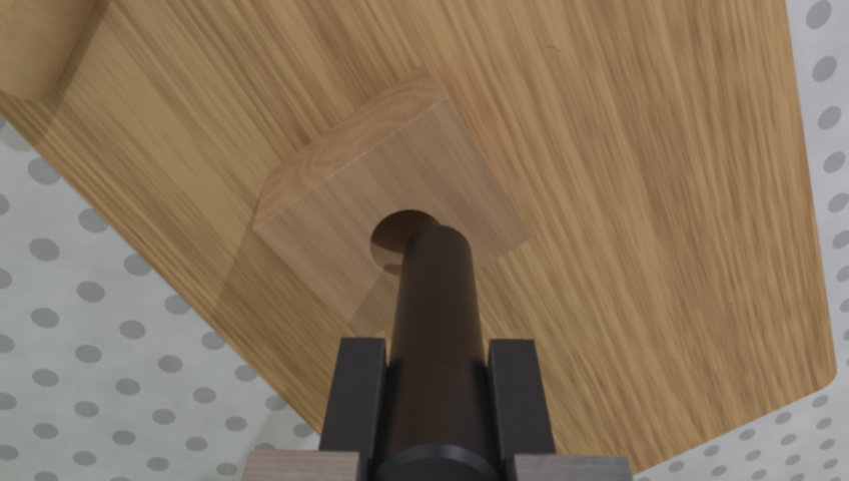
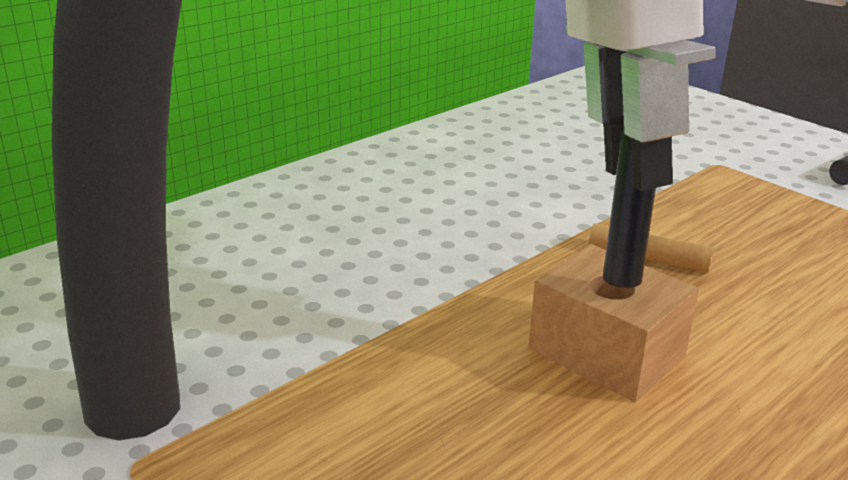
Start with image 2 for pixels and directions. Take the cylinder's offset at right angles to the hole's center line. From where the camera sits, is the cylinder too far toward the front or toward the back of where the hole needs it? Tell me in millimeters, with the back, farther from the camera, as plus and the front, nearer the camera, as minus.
-8 mm
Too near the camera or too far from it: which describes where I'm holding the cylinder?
Too near the camera.
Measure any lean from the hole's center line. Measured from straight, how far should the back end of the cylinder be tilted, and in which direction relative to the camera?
11°, toward the camera
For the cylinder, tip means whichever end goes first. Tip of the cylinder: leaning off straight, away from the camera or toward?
Toward
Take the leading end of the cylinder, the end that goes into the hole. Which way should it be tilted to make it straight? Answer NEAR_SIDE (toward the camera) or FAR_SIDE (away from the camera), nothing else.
FAR_SIDE
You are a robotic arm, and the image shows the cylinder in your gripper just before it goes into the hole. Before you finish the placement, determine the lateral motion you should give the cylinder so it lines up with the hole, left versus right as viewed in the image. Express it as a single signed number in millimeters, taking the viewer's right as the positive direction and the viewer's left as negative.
-5 mm
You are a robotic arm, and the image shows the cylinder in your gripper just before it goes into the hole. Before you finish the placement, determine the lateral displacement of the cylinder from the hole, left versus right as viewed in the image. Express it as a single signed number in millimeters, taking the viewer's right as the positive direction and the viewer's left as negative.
+5 mm
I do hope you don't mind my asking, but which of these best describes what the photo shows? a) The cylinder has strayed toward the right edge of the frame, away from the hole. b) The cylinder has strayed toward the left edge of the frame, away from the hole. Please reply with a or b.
a
